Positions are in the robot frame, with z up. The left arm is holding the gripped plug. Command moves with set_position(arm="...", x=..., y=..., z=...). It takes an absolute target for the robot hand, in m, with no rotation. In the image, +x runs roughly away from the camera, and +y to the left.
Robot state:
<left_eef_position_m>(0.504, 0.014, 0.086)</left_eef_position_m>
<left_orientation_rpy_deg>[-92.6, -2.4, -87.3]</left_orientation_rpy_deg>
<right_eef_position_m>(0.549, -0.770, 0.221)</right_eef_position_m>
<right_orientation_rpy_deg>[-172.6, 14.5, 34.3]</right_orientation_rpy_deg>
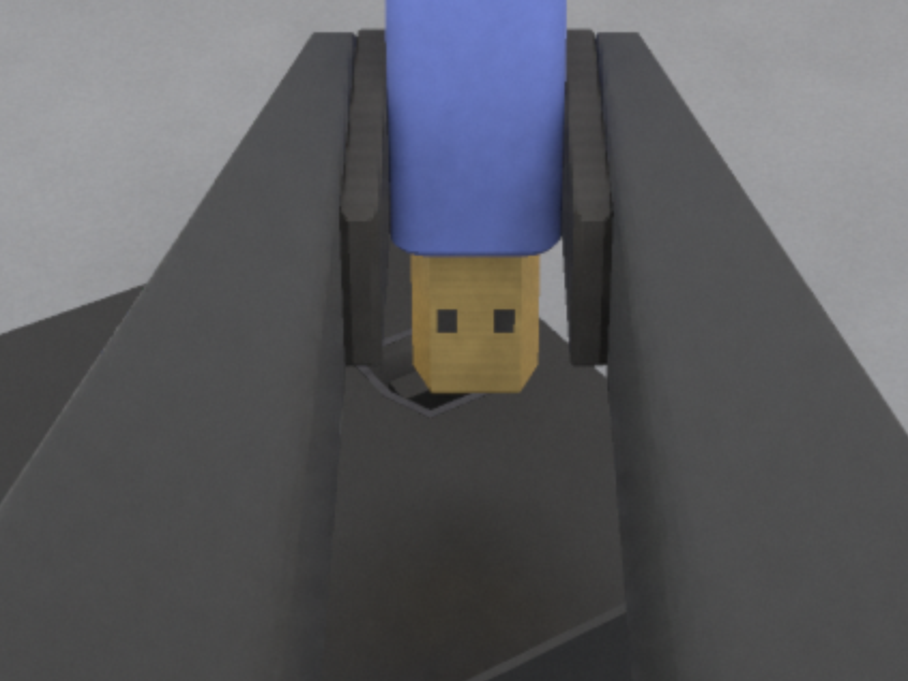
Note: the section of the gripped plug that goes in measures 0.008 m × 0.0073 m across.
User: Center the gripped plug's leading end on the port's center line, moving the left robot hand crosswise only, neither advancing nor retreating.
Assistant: set_position(arm="left", x=0.514, y=0.017, z=0.086)
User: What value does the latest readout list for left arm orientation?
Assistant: [-92.6, -2.4, -87.3]
